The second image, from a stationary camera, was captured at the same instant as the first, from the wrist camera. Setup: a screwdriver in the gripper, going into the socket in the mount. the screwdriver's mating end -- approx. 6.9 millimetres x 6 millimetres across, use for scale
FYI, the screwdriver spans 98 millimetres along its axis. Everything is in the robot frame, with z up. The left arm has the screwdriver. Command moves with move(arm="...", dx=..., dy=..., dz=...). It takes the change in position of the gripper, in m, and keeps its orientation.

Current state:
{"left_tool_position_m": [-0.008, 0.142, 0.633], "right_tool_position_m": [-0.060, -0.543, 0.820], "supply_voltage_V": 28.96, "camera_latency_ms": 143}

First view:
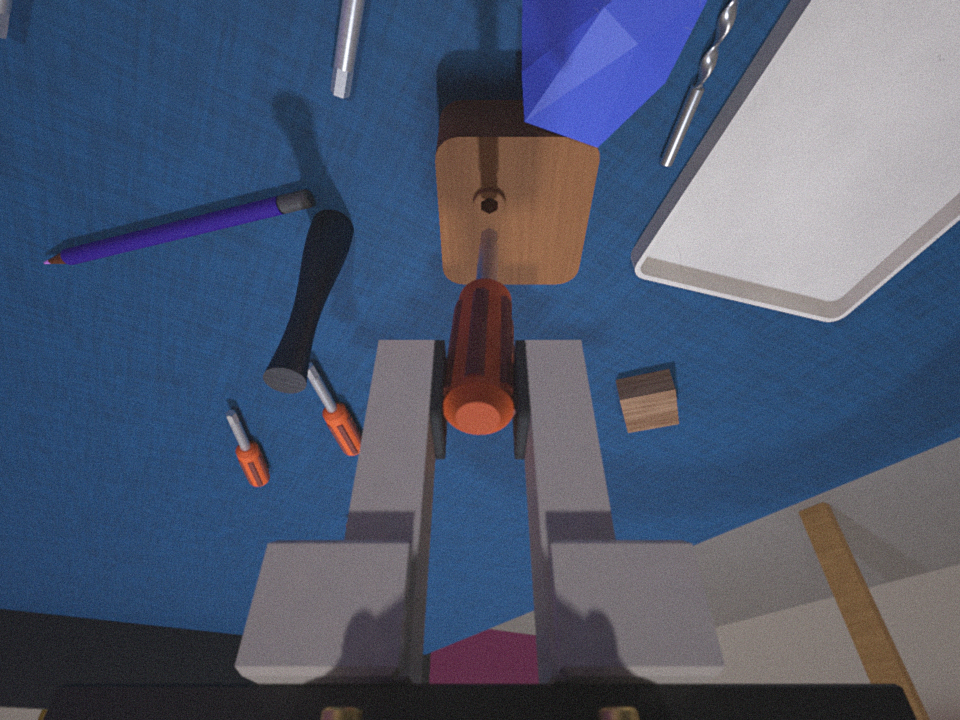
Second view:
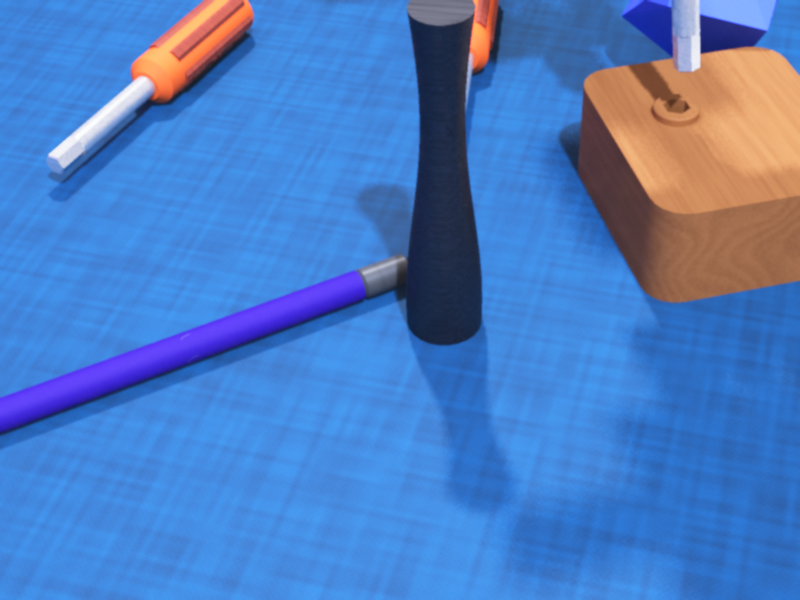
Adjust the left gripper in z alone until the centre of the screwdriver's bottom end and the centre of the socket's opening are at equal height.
move(arm="left", dx=0.000, dy=0.000, dz=-0.014)
